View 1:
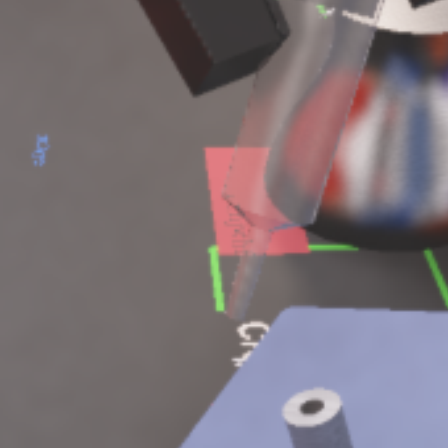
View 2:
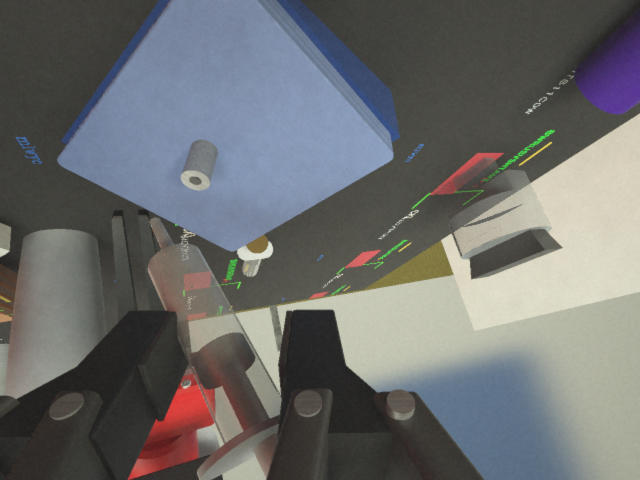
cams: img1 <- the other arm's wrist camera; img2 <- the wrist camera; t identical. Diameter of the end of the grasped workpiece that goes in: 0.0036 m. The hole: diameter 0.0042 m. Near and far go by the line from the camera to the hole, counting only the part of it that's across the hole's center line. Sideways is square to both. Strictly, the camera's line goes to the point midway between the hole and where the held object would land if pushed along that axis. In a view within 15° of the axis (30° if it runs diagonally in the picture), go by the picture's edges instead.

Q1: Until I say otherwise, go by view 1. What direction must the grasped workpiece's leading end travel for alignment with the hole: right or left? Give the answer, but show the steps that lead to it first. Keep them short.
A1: Tip at [234, 316], hole at [311, 407]
Gap along the axis ≈ 19.8 mm
Pushed straight in, it lands at [266, 417]
Its miss has a component of 46.5 px left
Scale that way ≈ 6.16 px/mm
Offset = 46.5 / 6.16 = 7.5 mm
=> Right
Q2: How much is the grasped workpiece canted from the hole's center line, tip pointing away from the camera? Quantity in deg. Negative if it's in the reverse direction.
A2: -10
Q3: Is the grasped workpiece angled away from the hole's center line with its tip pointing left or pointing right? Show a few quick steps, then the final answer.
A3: Tip at [234, 316]
30 mm back along its center line: [292, 126]
If it were straight, that would be at [177, 136]
The difference has a component of 114.5 px right
At about 7.11 px/mm, that's 114.5 / 7.11 = 16.1 mm
Its rear end leans asin(16.1 / 30) = 32° that way, so its tip points left
=> Left
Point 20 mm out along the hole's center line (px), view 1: [282, 303]
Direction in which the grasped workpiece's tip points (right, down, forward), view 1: [-0.26, 0.92, 0.28]
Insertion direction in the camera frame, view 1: [0.29, 0.84, 0.45]
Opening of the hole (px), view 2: [195, 180]
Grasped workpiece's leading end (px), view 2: [154, 221]
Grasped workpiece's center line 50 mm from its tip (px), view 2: [224, 359]
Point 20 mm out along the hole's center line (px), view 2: [181, 227]
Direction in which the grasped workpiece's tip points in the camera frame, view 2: [-0.57, -0.67, 0.48]
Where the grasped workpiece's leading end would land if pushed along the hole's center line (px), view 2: [171, 174]
